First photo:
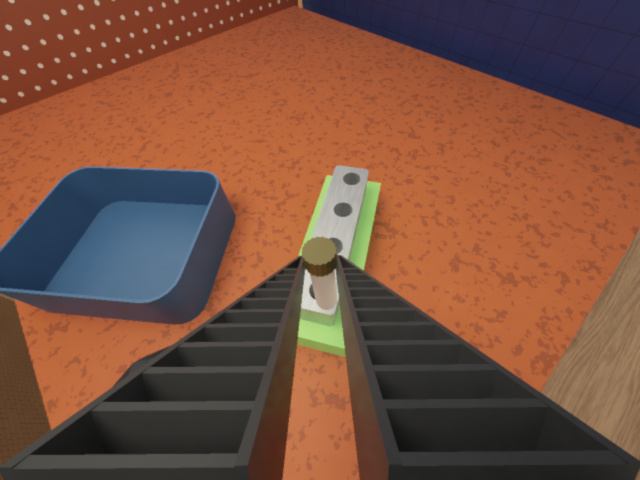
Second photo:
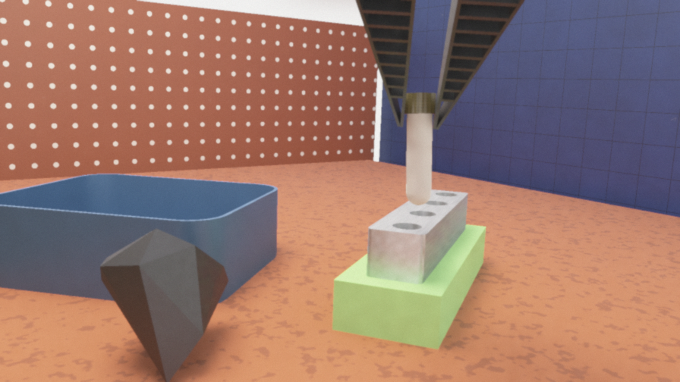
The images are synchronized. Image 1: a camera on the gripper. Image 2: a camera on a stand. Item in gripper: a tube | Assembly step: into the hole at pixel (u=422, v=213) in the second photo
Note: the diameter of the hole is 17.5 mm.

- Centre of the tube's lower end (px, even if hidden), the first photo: [327, 303]
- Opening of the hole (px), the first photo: [332, 246]
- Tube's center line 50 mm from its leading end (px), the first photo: [320, 263]
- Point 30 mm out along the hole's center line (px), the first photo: [332, 224]
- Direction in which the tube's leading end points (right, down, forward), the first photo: [0.09, 0.59, 0.80]
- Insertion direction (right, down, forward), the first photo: [0.05, 0.54, 0.84]
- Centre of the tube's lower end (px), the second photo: [418, 204]
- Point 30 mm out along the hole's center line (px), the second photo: [425, 168]
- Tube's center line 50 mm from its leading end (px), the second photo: [419, 115]
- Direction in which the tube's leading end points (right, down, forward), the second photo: [0.00, 0.99, 0.10]
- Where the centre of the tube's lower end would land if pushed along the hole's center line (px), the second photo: [416, 233]
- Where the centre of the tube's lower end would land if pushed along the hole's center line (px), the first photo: [327, 312]
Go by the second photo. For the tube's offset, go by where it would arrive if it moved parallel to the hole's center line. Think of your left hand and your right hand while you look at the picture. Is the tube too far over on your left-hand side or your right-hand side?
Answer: It's too far over on the left-hand side.
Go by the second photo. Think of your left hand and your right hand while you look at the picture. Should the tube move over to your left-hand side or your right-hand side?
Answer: It should move over to the right-hand side.
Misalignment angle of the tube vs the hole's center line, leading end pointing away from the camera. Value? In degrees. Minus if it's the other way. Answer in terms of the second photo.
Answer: -4
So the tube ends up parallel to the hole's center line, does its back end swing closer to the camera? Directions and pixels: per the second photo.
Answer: Yes
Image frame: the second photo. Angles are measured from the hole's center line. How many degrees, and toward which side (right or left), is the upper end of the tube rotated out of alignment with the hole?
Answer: 2° to the left
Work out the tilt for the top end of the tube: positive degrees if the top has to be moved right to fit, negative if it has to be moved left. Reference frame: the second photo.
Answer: +2°
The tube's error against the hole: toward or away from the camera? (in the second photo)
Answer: Toward
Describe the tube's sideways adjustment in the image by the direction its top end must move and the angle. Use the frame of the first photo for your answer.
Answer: Right, 2°
